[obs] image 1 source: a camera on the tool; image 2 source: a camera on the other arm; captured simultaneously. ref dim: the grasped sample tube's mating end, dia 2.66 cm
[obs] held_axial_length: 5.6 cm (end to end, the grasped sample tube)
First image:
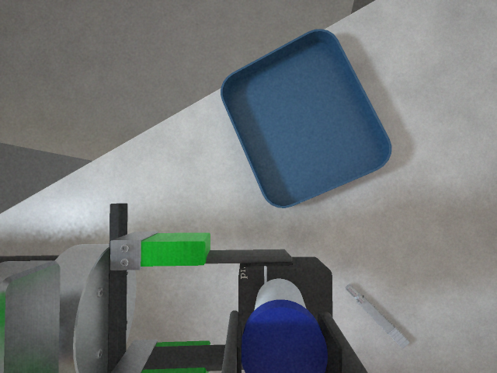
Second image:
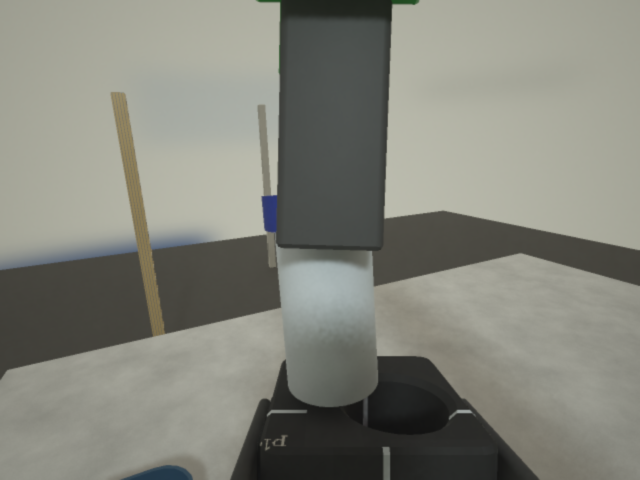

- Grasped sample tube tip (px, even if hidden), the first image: (279, 301)
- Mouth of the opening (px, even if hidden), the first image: (277, 330)
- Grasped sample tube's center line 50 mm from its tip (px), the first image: (282, 344)
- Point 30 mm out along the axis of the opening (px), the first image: (284, 362)
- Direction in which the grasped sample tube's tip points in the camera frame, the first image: [0.09, 0.10, 0.99]
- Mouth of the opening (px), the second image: (394, 398)
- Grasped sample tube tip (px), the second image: (333, 381)
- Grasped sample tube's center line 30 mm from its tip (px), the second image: (326, 284)
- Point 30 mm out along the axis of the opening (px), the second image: (395, 298)
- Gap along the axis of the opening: 4.7 mm
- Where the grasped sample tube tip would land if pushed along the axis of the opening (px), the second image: (333, 397)
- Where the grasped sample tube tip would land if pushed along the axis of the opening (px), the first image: (278, 298)

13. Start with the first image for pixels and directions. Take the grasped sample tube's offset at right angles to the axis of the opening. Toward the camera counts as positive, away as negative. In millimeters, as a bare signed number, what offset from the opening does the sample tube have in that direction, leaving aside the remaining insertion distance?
17.4

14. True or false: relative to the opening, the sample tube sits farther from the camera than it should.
False

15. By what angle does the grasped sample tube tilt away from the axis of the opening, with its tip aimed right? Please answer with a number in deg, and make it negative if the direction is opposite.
4.2

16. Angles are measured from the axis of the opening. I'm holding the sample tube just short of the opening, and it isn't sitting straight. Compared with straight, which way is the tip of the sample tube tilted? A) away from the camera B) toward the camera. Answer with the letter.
A

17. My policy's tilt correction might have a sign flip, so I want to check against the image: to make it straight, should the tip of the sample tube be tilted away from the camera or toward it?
The tip should be tilted toward the camera.

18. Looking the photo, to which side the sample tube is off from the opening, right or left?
Right

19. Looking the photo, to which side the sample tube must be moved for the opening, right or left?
Left
